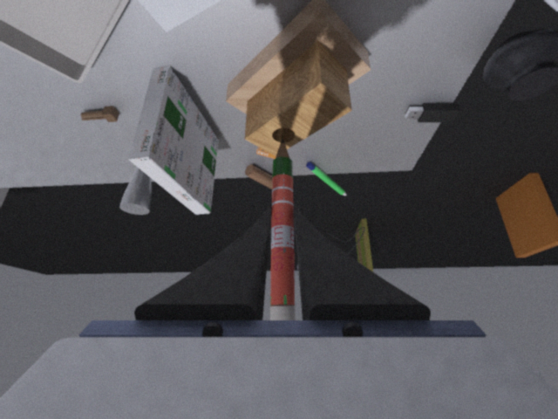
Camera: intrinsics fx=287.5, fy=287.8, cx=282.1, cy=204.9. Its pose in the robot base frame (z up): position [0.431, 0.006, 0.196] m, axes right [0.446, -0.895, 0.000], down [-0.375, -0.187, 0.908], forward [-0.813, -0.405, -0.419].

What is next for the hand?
It's lined up and straight, so slide it straight in.
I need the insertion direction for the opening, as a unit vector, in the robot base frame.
[0.00, 0.00, -1.00]
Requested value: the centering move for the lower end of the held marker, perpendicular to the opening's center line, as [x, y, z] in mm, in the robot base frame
[0.6, -0.5, 0.0]
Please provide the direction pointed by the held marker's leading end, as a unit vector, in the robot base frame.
[0.00, 0.00, -1.00]
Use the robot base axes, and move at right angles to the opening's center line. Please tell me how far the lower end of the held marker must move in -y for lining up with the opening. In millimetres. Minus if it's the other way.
+1
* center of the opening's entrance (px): (283, 135)
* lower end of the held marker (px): (282, 139)
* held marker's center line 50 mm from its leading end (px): (282, 200)
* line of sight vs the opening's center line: 52 degrees
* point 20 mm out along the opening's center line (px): (283, 158)
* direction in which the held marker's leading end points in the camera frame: [0.00, -0.91, 0.42]
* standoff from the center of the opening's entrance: 3 mm
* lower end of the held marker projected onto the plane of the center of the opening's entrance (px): (282, 135)
